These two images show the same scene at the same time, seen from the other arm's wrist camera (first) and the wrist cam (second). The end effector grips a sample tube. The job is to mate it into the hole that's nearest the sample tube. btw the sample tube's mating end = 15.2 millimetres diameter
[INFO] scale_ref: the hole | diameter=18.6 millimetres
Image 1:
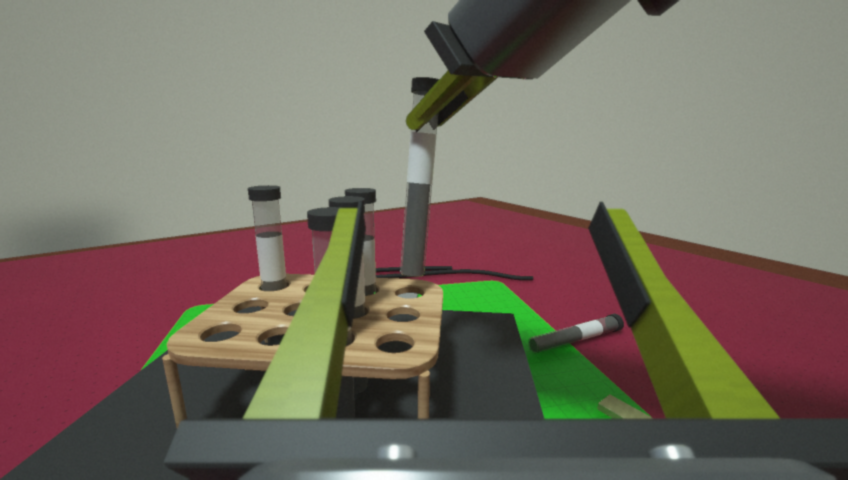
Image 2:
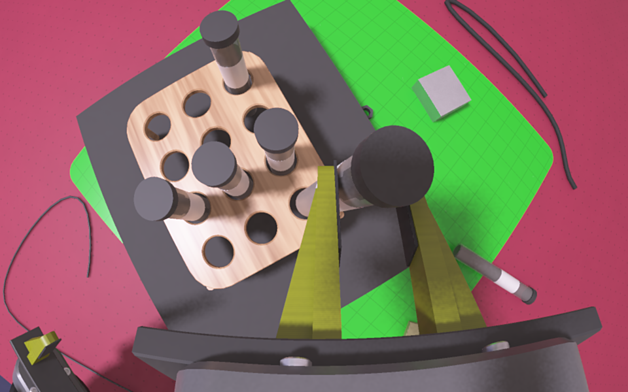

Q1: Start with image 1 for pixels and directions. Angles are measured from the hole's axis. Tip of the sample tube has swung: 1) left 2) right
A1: 1

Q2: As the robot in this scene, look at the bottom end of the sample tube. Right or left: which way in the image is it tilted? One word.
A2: left

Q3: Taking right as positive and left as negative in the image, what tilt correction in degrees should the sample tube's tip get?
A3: 4°

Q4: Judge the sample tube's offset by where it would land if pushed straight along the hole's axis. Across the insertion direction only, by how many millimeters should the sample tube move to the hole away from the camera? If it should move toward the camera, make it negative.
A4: -1.0 mm

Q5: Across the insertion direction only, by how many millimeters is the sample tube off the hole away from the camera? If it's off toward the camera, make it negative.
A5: +1.0 mm

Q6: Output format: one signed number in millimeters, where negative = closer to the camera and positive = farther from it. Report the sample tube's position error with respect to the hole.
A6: 1.0

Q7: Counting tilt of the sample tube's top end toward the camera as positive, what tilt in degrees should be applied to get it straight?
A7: 6°

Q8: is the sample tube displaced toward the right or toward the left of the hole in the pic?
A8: toward the right

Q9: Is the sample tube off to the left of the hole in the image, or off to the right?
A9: It's off to the right.
